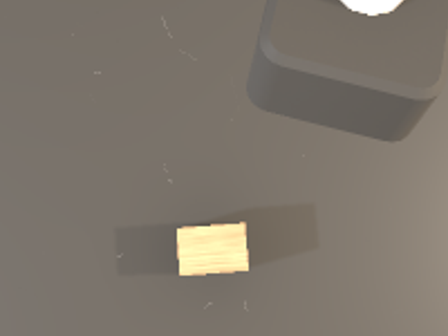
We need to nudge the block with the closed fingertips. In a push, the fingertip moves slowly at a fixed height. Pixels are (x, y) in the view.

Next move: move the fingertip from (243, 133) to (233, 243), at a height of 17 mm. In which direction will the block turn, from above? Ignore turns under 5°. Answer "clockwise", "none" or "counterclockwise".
clockwise
